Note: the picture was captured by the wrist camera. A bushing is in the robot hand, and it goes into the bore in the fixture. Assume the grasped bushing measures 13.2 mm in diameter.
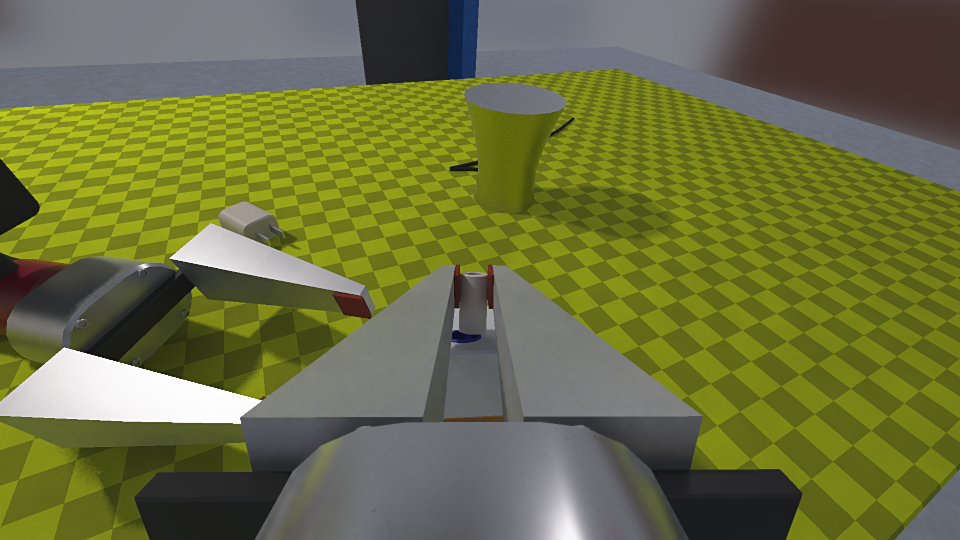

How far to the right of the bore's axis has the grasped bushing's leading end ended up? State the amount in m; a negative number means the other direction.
0.0046

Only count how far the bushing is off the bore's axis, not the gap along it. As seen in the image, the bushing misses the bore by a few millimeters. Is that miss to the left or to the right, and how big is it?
To the right, 4.6 mm

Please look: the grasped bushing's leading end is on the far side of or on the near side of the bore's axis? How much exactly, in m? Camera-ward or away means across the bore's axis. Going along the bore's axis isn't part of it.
0.0011 m to the far side

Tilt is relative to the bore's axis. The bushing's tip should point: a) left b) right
b
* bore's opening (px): (462, 334)
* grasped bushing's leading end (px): (472, 330)
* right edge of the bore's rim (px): (476, 334)
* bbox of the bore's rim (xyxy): [448, 330, 476, 339]
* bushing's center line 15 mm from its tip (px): (473, 299)
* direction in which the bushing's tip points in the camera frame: [-0.04, 0.99, 0.14]
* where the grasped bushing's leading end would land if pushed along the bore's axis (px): (472, 333)
